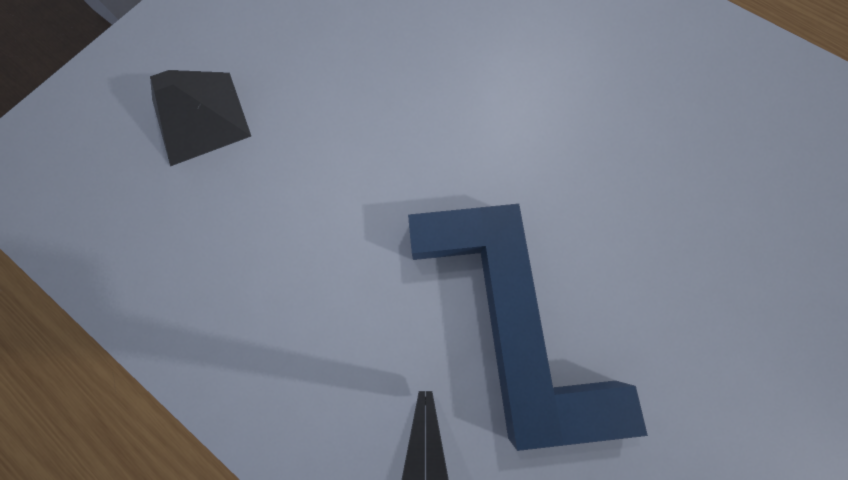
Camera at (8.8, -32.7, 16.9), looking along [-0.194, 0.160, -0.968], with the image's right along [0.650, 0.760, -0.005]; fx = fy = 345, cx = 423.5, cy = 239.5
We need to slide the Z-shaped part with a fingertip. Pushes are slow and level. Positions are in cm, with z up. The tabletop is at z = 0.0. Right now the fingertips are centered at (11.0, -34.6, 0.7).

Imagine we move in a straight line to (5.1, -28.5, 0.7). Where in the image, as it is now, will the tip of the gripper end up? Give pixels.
(441, 212)

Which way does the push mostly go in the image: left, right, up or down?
up

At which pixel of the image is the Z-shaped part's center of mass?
(513, 317)

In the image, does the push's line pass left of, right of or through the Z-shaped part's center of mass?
Left of it

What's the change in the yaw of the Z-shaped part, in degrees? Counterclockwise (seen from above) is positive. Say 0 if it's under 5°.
-14
